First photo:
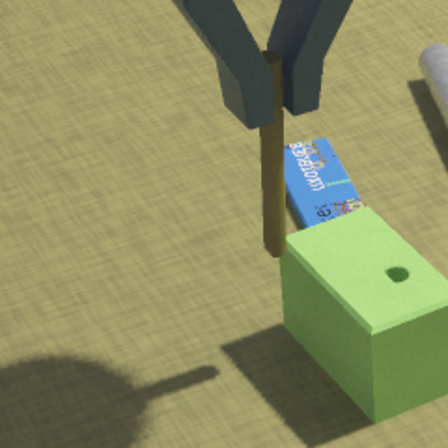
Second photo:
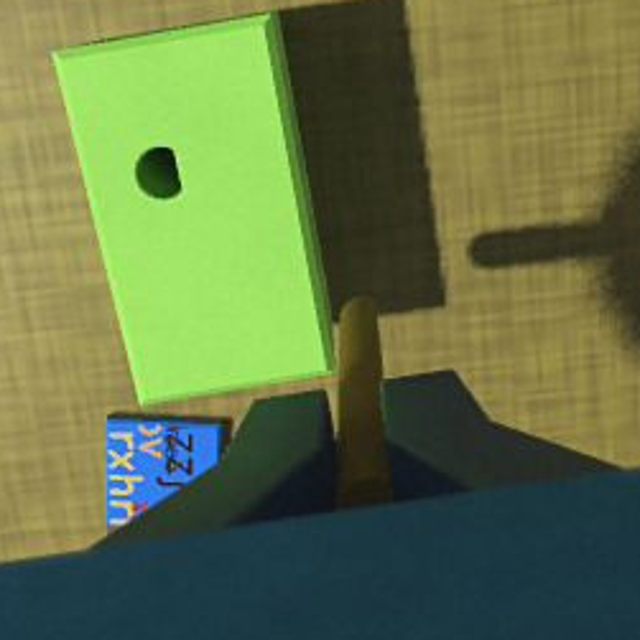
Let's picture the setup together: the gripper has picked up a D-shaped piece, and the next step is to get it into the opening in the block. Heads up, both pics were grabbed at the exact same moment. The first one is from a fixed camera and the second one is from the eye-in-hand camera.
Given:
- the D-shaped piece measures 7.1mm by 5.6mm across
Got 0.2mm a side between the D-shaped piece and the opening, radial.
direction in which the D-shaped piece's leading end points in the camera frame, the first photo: [-0.01, 0.79, 0.61]
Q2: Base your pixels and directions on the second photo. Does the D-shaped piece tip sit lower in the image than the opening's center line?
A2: yes
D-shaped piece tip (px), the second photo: (363, 319)
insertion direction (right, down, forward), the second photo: [-0.04, -0.33, 0.94]
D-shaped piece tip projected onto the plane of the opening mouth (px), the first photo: (275, 258)
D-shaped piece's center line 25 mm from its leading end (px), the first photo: (272, 179)
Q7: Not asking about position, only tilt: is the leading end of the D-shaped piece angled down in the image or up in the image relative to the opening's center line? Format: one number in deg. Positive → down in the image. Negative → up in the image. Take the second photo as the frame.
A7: +1
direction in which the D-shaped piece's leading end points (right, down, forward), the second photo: [0.00, -0.32, 0.95]
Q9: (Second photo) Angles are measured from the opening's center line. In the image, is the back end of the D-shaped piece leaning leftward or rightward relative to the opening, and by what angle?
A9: Leftward, 2°
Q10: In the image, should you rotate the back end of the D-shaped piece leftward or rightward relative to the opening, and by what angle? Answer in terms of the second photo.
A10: Rightward, 2°
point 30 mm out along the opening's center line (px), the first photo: (392, 187)
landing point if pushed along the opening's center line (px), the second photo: (362, 313)
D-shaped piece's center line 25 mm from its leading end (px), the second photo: (366, 372)
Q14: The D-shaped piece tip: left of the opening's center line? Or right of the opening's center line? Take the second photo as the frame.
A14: right
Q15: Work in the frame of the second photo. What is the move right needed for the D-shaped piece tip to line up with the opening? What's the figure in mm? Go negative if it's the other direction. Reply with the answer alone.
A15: -29
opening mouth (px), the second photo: (162, 173)
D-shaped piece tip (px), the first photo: (274, 250)
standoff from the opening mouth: 3 mm
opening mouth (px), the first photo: (395, 274)
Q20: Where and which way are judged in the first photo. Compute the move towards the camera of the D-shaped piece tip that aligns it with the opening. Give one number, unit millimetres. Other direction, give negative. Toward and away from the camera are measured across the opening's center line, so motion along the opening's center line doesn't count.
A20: +11
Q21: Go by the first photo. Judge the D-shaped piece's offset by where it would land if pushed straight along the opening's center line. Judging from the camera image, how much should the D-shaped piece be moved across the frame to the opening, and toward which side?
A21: 35 mm toward the right
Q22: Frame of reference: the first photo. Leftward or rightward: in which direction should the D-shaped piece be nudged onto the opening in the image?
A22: Rightward
